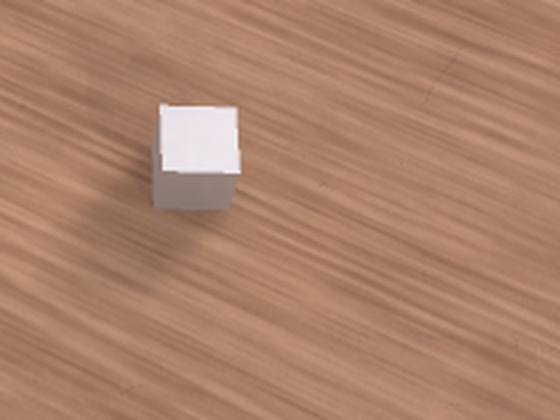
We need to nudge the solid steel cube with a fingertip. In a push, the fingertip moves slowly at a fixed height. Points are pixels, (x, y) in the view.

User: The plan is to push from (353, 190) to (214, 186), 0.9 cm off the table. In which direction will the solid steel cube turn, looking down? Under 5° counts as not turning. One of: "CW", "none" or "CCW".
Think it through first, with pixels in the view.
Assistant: In the view, it goes mostly left.
The center of mass is at (194, 158).
The push's line passes below the center of mass.
Pushing left, below the center of mass, turns it clockwise.
Answer: CW
